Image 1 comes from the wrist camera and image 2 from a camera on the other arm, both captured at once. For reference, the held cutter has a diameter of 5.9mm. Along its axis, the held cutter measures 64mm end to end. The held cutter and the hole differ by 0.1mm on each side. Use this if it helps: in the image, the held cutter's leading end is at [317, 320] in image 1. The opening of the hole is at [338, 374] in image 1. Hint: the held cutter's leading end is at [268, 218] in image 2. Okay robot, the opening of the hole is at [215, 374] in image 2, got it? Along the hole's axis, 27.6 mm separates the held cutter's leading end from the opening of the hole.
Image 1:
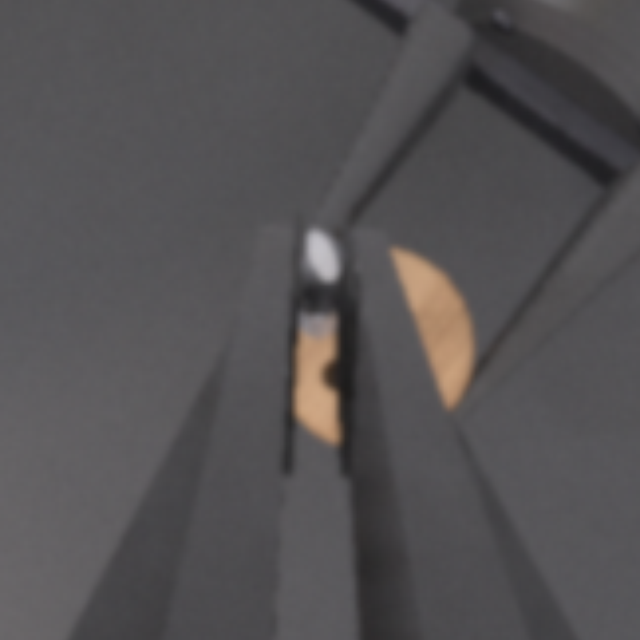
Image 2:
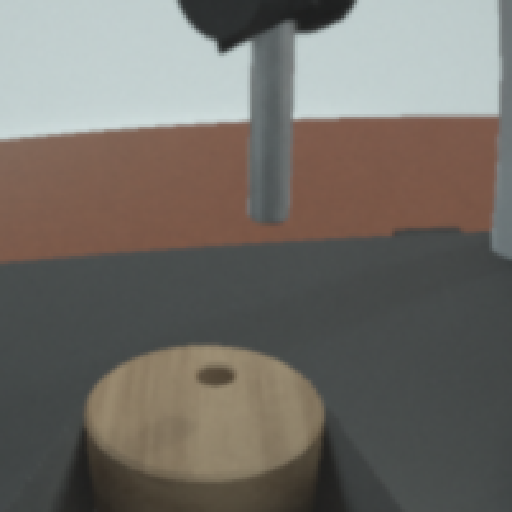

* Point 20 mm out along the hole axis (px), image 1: [341, 365]
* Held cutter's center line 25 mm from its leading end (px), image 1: [319, 300]
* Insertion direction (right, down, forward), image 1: [-0.04, 0.18, 0.98]
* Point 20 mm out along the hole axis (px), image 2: [216, 259]
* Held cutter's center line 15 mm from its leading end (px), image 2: [271, 115]
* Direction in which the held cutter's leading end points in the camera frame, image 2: [0.00, 0.88, 0.48]
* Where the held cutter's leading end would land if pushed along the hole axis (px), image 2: [261, 383]
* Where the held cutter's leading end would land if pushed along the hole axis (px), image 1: [316, 337]
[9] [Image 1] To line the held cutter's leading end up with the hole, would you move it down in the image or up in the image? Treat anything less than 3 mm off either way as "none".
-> Down
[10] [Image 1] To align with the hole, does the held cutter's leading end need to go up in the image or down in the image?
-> Down
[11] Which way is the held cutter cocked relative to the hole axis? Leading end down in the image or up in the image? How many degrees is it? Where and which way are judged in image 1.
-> 0.0 degrees
